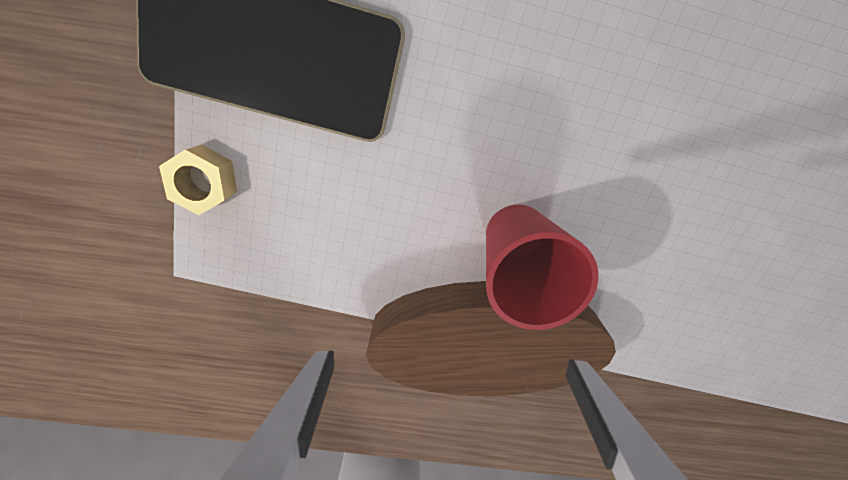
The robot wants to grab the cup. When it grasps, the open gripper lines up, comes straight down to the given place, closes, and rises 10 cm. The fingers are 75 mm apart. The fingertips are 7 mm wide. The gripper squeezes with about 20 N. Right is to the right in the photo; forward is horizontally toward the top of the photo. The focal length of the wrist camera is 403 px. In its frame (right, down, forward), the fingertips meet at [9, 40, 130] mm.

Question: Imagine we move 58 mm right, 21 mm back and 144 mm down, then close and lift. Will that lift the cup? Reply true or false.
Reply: true

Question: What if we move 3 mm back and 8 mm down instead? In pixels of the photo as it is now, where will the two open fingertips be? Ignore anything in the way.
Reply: [340, 350] and [559, 358]

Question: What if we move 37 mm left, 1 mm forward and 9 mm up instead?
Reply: [205, 374] and [452, 383]

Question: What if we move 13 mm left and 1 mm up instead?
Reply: [293, 360] and [528, 369]

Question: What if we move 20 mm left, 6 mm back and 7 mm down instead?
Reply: [282, 360] and [499, 368]
